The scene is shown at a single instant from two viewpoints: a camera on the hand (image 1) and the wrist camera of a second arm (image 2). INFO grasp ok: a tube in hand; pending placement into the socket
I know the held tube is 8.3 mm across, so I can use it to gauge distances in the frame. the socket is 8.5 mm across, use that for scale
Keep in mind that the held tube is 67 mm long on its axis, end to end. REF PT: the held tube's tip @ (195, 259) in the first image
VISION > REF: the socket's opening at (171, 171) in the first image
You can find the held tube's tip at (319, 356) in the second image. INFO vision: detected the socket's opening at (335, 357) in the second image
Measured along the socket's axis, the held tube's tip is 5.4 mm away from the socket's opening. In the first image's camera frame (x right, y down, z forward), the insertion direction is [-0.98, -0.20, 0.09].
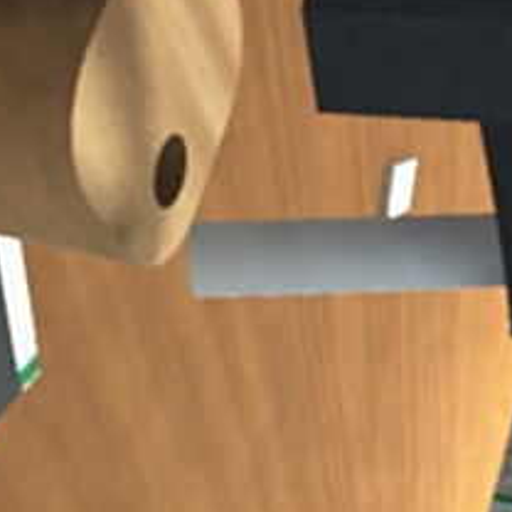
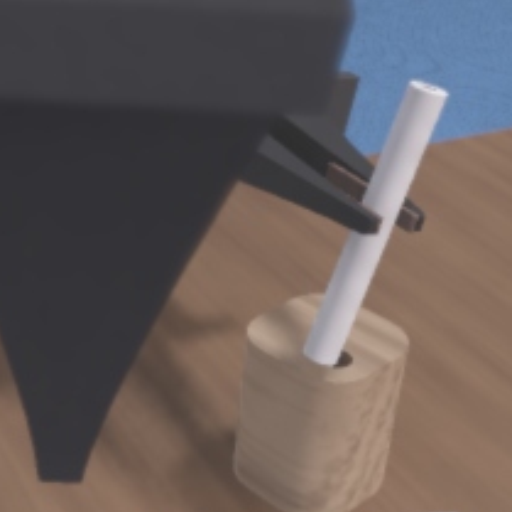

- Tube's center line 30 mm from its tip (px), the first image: (468, 251)
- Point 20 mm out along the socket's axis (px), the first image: (343, 206)
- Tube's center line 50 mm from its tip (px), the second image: (398, 162)
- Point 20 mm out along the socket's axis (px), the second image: (345, 288)
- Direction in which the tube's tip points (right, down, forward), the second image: [-0.26, 0.88, 0.40]
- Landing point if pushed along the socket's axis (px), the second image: (316, 374)
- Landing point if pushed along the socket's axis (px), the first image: (149, 249)
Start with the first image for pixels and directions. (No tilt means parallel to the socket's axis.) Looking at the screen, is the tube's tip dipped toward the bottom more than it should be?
Yes
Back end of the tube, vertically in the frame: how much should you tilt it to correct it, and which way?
13°, down
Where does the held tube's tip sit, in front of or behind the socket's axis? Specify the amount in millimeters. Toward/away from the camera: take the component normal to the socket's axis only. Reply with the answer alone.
In front, 1.8 mm
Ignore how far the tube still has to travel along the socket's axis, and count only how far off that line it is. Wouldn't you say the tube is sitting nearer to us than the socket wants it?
Yes
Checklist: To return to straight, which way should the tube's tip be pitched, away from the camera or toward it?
The tip should be pitched 10° away from the camera.
